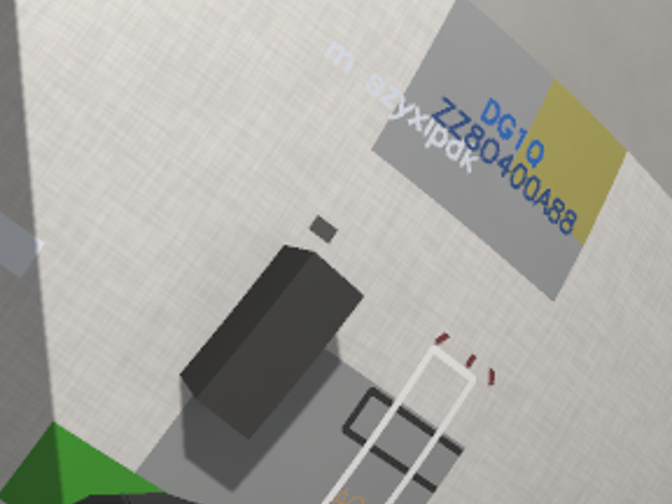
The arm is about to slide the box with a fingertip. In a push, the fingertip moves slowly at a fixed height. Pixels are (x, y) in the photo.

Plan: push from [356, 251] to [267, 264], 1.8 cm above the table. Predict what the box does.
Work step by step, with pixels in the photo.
In the photo, it goes mostly left.
The center of mass is at [268, 338].
The push's line passes above the center of mass.
Pushing left, above the center of mass, turns it counterclockwise.
Answer: It slides, and turns counterclockwise by about 35° (seen from above).
